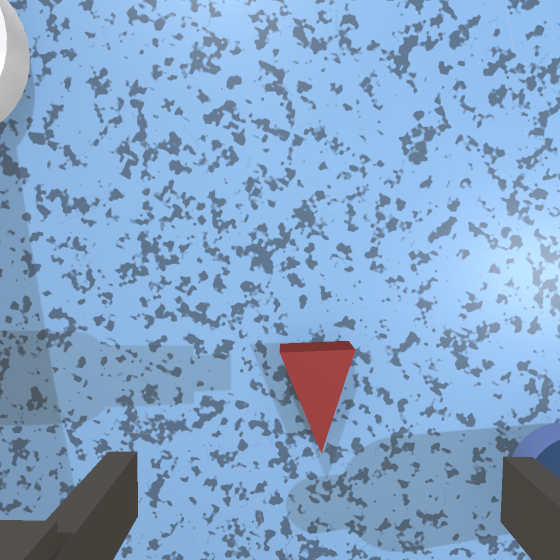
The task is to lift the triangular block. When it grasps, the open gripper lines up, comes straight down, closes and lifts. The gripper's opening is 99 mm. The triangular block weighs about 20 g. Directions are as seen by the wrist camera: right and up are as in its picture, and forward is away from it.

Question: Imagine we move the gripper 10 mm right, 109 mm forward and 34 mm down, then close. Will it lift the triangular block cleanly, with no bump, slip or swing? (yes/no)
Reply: yes

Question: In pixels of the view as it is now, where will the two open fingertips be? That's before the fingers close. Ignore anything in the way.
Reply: [229, 437] and [403, 439]

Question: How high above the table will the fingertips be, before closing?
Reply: 5 mm
